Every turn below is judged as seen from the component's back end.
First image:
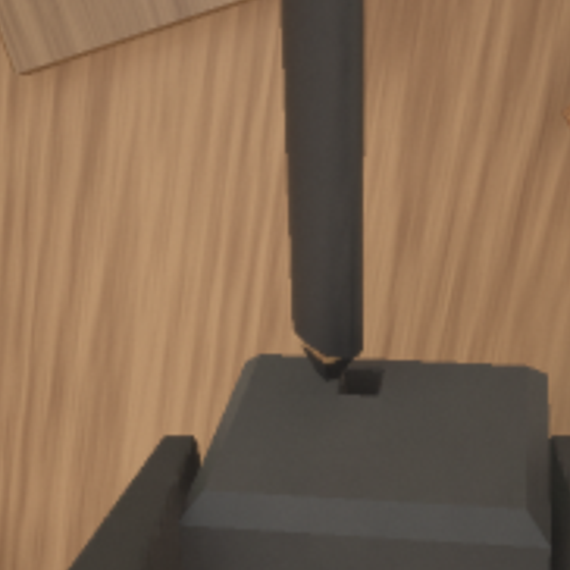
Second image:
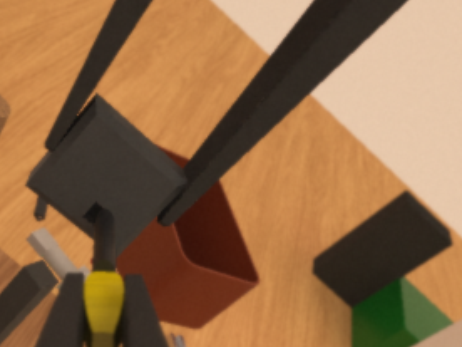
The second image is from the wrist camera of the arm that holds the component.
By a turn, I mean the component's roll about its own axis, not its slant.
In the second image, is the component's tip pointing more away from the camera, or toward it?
away
